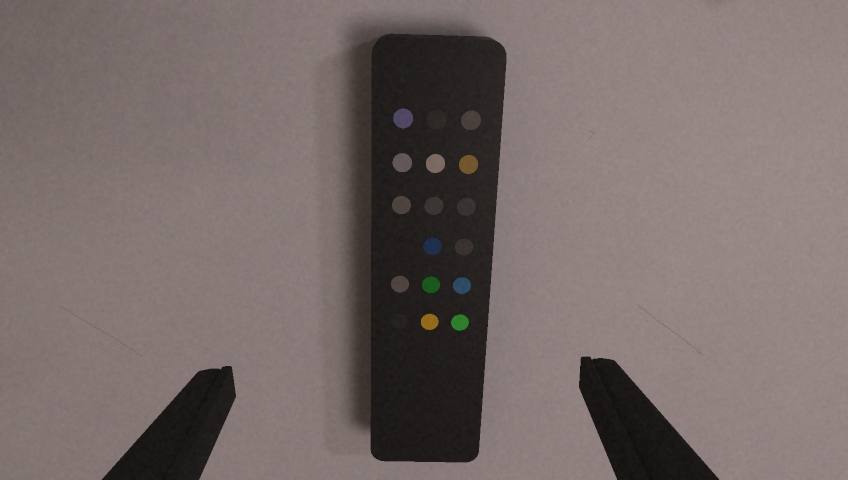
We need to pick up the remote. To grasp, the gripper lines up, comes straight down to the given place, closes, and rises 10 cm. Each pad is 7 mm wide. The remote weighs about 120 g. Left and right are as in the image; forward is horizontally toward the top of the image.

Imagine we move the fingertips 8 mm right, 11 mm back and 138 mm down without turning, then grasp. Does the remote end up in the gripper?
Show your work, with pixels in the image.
Open fingertips: (348, 208) and (513, 204)
Their height above the table: 11 mm
Way in: clear.
The fingers overlap it by 8 mm from their tips.
Width at the pads: 45 mm
Once gripped, the pads press on it head-on.
Weight: about 120 g
Center of mass: (430, 265), 26 mm horizontally from the middle of where it's gripped
The pads can hold that.
Answer: Yes.

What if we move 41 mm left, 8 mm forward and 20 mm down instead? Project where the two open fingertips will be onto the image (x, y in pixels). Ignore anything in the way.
(56, 296) and (363, 288)

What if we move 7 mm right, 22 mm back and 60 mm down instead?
(323, 330) and (549, 324)

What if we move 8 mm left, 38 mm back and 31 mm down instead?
(251, 443) and (507, 436)

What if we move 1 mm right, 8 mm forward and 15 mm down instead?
(253, 305) and (570, 296)

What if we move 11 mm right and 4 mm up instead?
(291, 392) and (646, 382)

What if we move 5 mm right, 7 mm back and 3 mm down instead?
(268, 403) and (599, 394)

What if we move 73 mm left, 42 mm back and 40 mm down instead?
(8, 438) and (250, 432)
